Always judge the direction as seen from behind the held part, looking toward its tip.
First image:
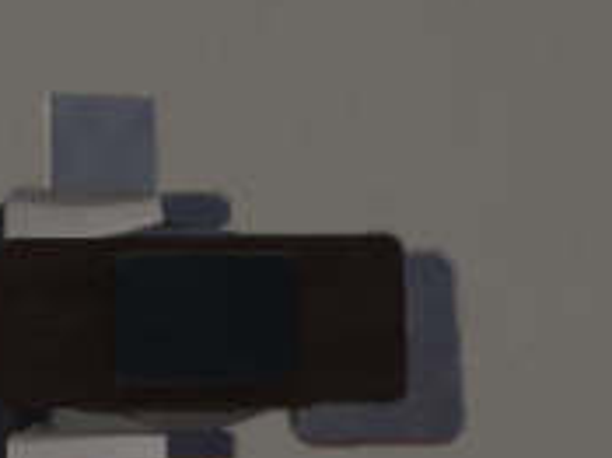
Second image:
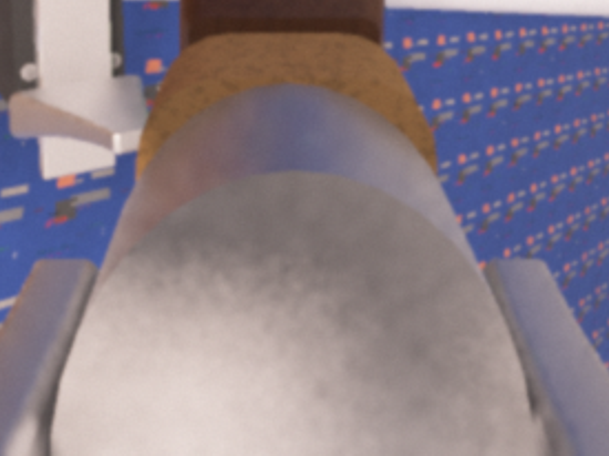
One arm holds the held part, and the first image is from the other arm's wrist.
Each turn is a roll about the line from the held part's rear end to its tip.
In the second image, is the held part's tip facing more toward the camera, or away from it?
Away
